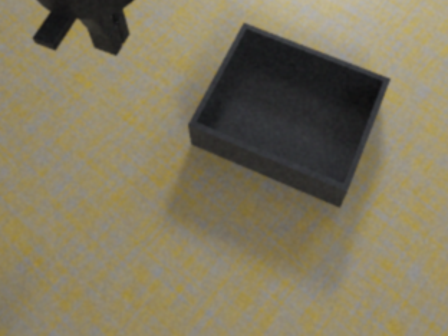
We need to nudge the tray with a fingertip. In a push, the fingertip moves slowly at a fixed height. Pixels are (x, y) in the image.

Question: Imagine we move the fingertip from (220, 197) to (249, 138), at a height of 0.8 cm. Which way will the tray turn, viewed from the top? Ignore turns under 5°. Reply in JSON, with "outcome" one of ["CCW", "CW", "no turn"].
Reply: {"outcome": "CW"}
